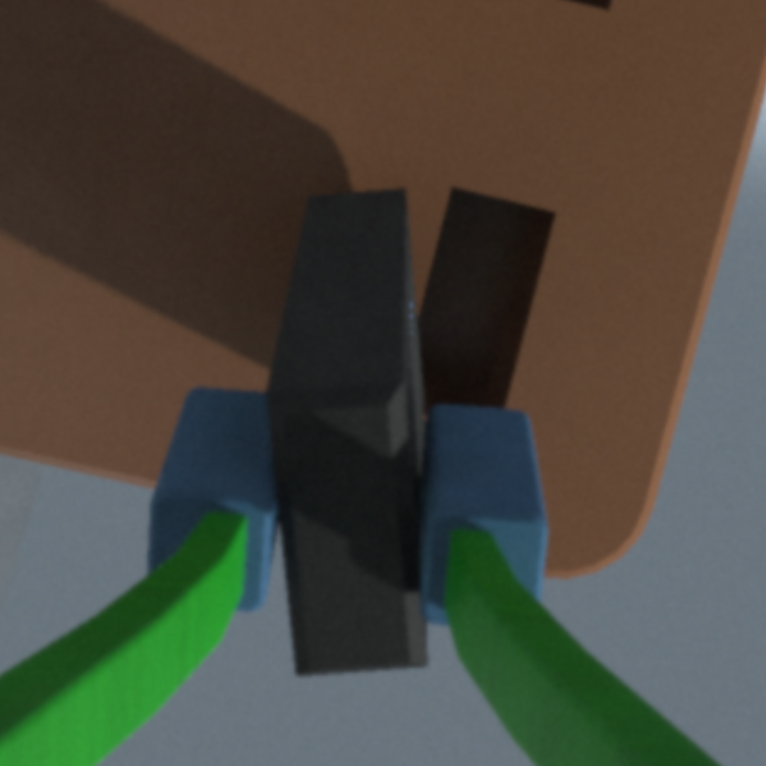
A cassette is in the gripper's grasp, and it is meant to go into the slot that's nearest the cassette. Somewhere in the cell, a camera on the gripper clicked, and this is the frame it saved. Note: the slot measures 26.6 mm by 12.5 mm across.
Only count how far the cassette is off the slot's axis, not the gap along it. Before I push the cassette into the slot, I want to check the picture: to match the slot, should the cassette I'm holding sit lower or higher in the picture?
lower

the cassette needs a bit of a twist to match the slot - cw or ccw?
cw

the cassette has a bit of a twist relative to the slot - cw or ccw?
ccw

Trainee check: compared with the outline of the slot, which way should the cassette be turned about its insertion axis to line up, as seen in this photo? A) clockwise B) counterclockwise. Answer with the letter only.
A

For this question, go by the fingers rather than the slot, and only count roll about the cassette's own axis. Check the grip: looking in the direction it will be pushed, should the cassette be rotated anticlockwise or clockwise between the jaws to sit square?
It should be rotated clockwise between the jaws.

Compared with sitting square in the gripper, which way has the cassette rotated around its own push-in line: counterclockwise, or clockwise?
It has rotated counterclockwise, by 9.2 degrees.

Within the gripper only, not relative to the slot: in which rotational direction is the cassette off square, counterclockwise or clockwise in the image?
Counterclockwise

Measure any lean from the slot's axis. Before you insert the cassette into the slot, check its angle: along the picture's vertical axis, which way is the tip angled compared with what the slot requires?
Up

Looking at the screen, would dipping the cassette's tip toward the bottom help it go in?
Yes

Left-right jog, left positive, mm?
-12 mm

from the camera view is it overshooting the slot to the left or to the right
to the left

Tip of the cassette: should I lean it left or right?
Left.
